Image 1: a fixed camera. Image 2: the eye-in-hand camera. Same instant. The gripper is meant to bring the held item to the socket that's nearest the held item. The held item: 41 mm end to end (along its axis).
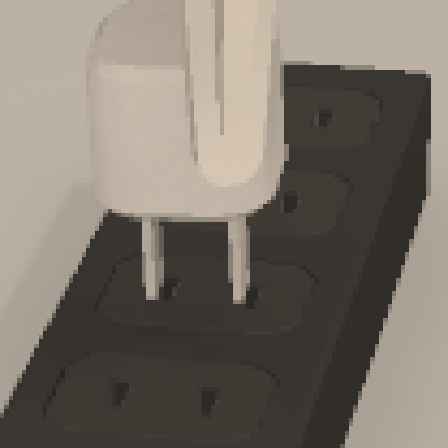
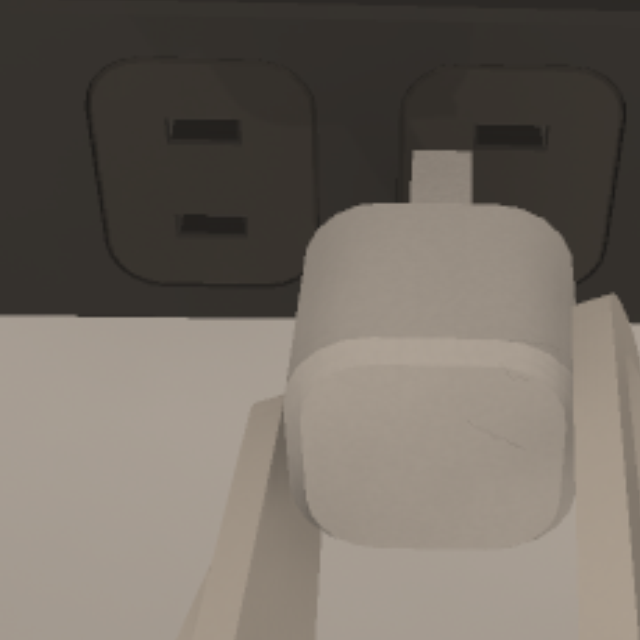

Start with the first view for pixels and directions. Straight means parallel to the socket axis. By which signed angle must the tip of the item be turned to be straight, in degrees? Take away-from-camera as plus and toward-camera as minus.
-2°
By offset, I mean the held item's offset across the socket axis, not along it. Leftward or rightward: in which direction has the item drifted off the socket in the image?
Leftward
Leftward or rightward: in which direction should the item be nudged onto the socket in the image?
Rightward
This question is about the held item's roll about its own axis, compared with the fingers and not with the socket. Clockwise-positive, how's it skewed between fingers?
+24°
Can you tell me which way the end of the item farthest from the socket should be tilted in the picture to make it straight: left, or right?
Right
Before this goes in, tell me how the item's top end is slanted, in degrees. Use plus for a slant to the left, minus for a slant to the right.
+3°
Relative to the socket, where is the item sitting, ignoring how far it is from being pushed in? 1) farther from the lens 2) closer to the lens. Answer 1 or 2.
2
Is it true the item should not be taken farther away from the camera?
No
